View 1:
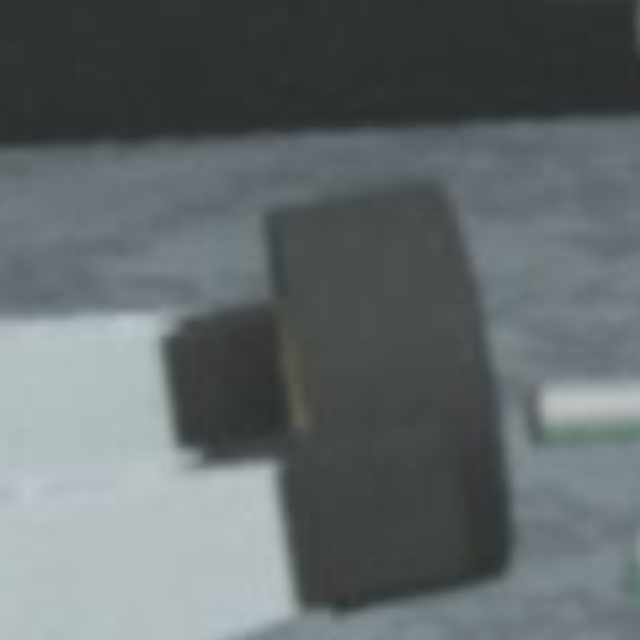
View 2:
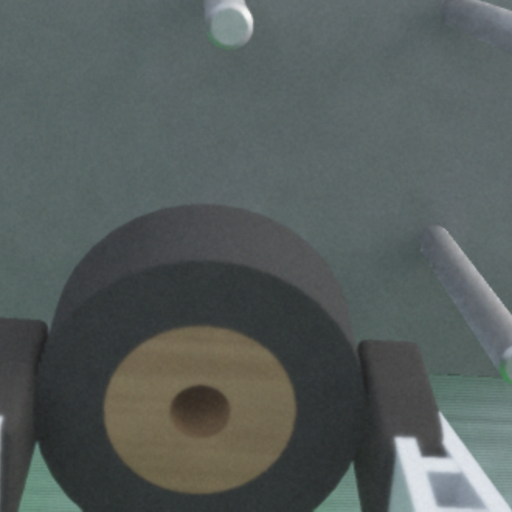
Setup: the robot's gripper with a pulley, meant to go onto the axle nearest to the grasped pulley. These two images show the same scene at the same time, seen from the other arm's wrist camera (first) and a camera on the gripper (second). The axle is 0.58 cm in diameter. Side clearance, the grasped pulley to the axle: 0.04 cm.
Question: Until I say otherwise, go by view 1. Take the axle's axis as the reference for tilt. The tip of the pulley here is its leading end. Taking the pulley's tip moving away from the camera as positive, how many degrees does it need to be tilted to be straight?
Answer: 3°
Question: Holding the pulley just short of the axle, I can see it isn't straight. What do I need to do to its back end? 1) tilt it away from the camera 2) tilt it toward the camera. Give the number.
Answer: 2
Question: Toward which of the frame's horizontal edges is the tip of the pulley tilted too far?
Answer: Toward the top edge
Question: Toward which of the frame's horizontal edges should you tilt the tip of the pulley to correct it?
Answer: Toward the bottom edge
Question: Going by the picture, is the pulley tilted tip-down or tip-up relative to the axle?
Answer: tip-up
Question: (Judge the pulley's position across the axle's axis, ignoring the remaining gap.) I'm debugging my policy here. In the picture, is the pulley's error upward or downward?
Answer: Upward
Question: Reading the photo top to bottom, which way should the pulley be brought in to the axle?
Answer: Toward the bottom
